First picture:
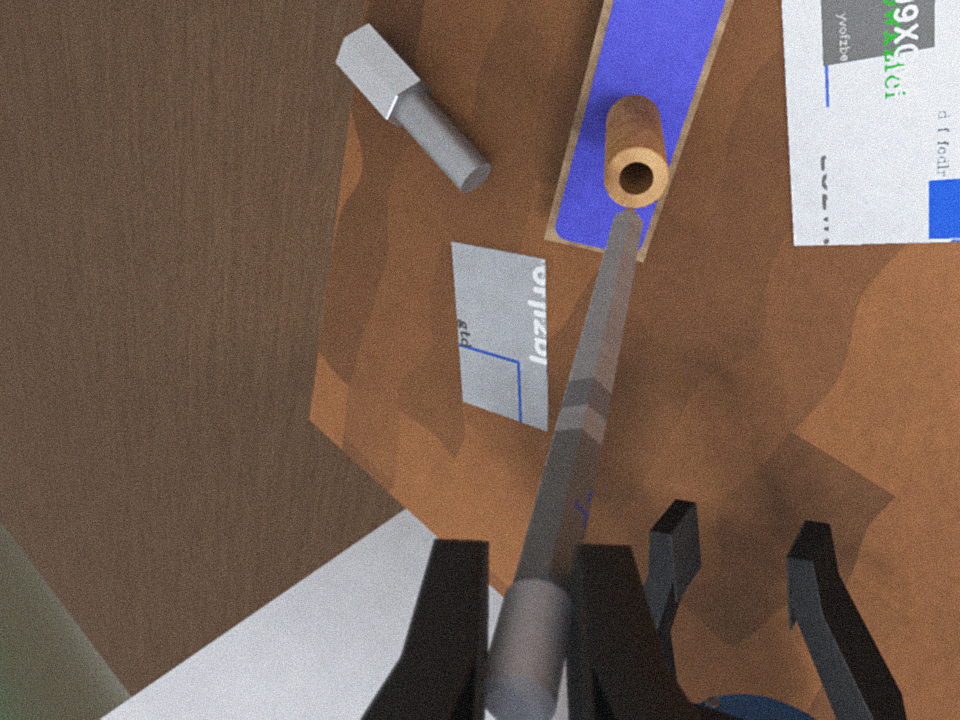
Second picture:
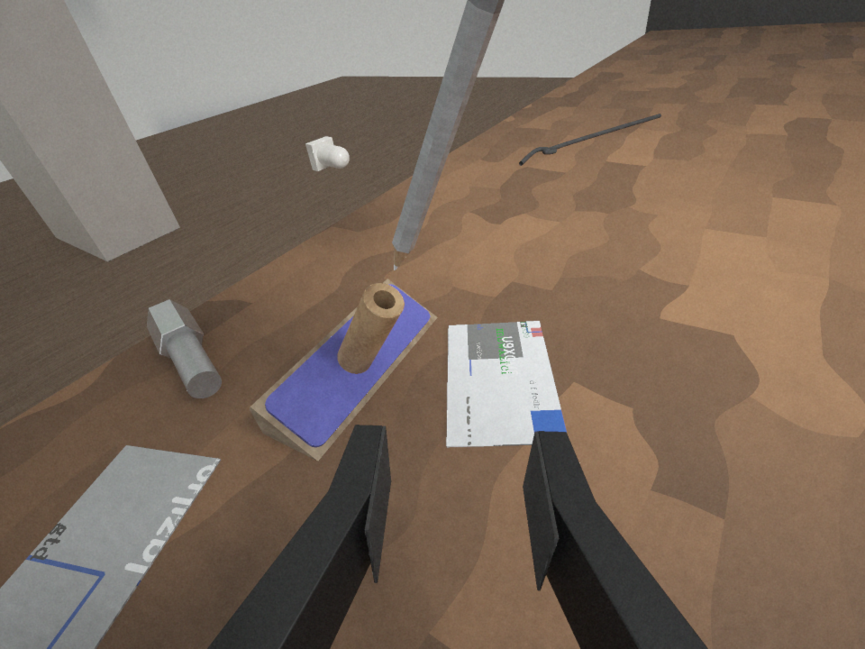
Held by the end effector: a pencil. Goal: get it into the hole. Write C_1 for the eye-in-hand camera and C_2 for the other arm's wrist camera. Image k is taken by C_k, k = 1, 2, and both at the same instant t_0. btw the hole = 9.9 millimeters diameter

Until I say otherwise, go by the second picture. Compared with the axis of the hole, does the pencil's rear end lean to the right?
no
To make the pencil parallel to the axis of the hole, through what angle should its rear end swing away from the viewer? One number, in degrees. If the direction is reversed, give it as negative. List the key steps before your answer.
Leading end at (394, 269)
50 mm back along its center line: (432, 158)
If it were straight, that would be at (444, 168)
The difference has a component of 3.9 px away from the viewer
At about 1.78 px/mm, that's 3.9 / 1.78 = 2.2 mm
Its rear end leans asin(2.2 / 50) = 3° that way, so its leading end points toward the viewer
Answer: -3
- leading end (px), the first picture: (631, 207)
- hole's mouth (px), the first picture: (636, 178)
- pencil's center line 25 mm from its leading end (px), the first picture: (622, 243)
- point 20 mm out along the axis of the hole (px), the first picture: (637, 205)
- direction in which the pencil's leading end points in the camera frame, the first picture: [0.24, -0.52, 0.82]
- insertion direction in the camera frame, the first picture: [0.14, -0.56, 0.81]
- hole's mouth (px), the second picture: (384, 299)
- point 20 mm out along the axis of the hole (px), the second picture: (399, 270)
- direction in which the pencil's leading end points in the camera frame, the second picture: [-0.30, 0.60, 0.74]
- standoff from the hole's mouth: 19.8 mm
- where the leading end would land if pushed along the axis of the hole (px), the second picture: (380, 298)
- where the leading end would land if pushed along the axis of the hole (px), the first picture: (630, 180)
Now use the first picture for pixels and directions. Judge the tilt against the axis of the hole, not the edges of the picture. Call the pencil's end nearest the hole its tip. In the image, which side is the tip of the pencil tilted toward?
Right
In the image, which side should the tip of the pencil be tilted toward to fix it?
Left
